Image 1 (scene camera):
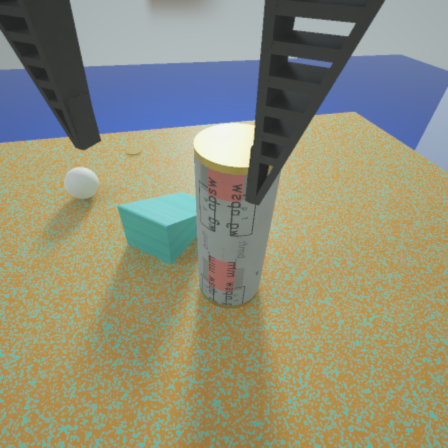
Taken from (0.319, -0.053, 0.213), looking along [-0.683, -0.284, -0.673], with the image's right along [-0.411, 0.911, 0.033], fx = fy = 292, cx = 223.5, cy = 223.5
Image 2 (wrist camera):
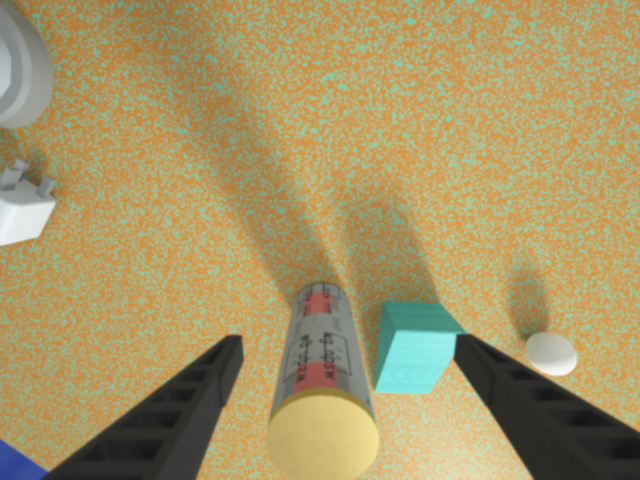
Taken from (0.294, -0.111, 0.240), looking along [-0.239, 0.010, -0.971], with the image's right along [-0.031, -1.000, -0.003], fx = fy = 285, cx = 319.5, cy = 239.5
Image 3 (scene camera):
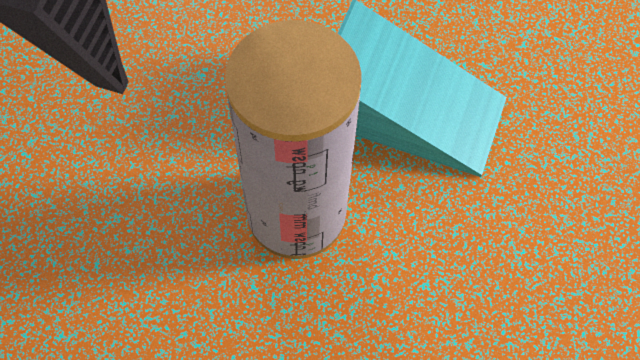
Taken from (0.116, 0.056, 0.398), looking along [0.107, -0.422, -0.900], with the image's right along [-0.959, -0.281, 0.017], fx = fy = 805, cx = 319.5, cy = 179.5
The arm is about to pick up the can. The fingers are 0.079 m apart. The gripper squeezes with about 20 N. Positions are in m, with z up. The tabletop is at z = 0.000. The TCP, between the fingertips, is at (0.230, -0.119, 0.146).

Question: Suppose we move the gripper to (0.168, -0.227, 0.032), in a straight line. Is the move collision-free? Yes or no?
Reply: No

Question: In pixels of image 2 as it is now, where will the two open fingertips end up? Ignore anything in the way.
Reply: (419, 325) and (516, 325)
